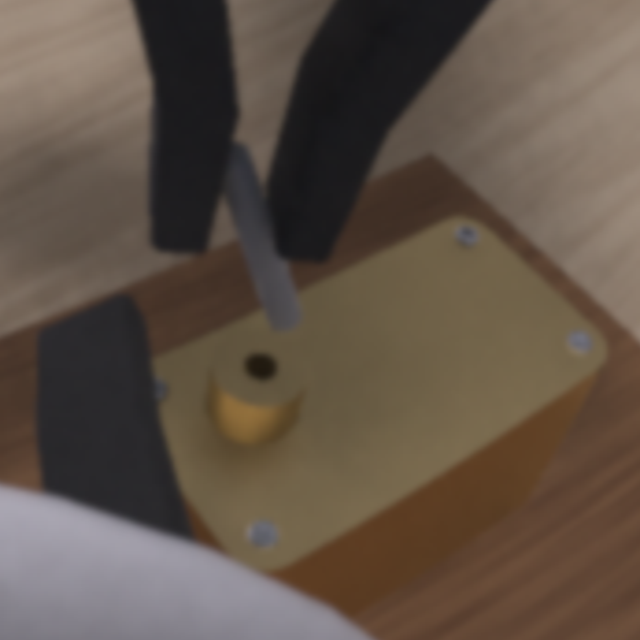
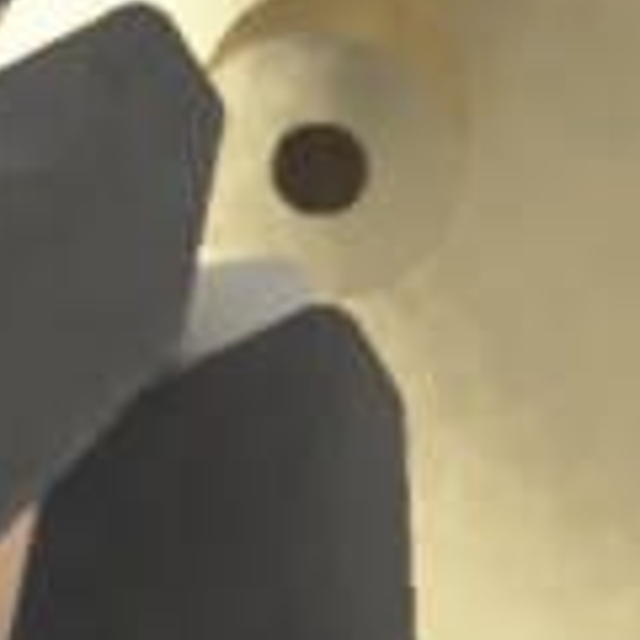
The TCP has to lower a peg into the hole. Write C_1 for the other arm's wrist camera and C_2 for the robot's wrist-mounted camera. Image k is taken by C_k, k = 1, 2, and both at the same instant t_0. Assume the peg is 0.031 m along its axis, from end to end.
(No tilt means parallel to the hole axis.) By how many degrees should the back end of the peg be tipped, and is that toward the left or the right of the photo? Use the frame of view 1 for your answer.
19.2°, toward the right.

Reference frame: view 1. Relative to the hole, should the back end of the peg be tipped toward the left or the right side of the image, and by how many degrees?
Toward the right side, 19.2 degrees

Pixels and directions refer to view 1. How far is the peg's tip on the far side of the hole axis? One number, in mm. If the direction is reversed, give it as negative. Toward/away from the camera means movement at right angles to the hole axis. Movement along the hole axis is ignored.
-2

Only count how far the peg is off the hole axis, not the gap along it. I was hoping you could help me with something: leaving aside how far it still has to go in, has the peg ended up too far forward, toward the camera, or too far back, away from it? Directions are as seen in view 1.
forward
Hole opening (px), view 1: [260, 366]
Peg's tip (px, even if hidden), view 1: [285, 319]
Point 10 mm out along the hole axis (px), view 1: [270, 321]
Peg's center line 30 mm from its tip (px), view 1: [232, 161]
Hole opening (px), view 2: [319, 169]
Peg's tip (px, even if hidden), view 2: [270, 305]
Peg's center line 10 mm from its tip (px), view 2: [212, 315]
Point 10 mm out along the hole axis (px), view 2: [302, 235]
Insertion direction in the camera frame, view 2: [0.03, -0.31, 0.95]
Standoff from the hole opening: 13 mm
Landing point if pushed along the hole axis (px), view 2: [295, 214]
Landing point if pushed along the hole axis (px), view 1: [272, 378]
